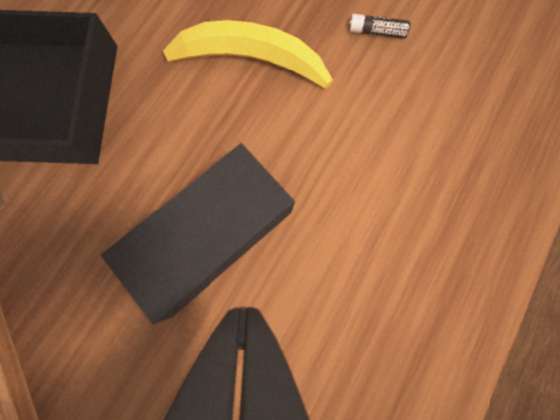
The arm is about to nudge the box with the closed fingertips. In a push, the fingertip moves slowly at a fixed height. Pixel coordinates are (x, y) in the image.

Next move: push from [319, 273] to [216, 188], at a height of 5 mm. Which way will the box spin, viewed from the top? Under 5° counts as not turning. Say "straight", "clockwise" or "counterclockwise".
counterclockwise
